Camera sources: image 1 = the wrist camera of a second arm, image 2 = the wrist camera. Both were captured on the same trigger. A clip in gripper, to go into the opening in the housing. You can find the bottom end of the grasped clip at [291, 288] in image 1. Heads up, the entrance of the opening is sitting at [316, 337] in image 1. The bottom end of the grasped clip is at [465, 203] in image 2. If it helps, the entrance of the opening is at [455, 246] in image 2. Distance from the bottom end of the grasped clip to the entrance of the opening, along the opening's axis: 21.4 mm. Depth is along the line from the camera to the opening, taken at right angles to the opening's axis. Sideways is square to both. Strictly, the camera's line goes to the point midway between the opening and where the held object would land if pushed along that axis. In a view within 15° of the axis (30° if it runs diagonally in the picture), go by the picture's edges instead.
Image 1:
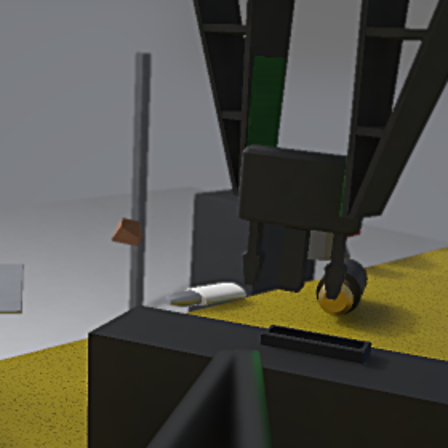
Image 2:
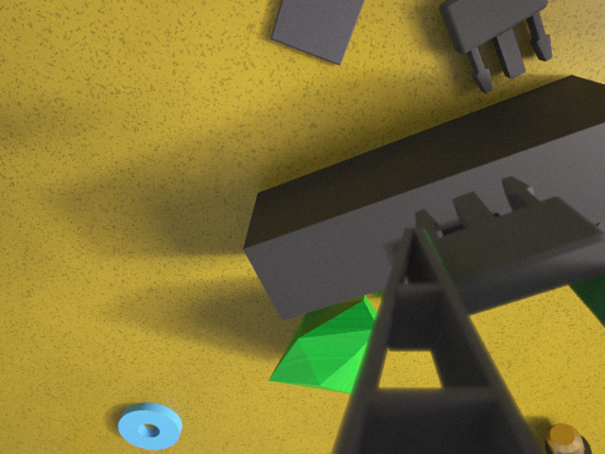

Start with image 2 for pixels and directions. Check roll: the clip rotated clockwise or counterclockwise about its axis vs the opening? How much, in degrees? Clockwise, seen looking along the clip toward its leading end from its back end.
3 degrees counterclockwise

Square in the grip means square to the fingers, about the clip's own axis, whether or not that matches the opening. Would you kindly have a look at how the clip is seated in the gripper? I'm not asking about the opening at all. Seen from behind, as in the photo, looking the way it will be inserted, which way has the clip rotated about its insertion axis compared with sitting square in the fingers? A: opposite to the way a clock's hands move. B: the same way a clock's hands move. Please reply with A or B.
A

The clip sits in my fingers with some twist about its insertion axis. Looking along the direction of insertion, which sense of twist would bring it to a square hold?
Clockwise

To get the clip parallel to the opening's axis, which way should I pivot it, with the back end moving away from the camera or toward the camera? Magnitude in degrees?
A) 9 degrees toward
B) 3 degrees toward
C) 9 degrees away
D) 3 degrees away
D

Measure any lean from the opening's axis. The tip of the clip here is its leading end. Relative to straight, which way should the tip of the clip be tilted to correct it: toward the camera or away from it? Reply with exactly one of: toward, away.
toward

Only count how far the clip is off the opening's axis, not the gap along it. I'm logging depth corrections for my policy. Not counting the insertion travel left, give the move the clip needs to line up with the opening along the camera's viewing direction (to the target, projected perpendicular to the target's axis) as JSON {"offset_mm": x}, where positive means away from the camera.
{"offset_mm": 25.5}

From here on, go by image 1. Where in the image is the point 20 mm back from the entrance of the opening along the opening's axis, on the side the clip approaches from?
[323, 273]

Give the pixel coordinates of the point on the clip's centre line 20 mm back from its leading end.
[299, 215]

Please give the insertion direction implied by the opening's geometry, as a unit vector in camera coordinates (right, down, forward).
[-0.05, 0.94, 0.35]

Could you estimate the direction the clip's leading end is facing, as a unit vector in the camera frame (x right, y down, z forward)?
[-0.06, 0.92, 0.39]

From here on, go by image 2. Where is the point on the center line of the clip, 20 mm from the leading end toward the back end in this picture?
[492, 241]

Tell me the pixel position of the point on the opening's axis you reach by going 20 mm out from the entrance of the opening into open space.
[477, 281]

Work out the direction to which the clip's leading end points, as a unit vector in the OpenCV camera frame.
[0.05, -0.45, 0.89]

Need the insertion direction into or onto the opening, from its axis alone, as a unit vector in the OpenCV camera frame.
[0.01, -0.48, 0.88]

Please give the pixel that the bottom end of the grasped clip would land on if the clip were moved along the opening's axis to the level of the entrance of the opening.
[442, 173]

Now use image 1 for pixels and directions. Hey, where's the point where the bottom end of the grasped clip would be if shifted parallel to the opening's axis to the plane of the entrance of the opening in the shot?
[284, 363]
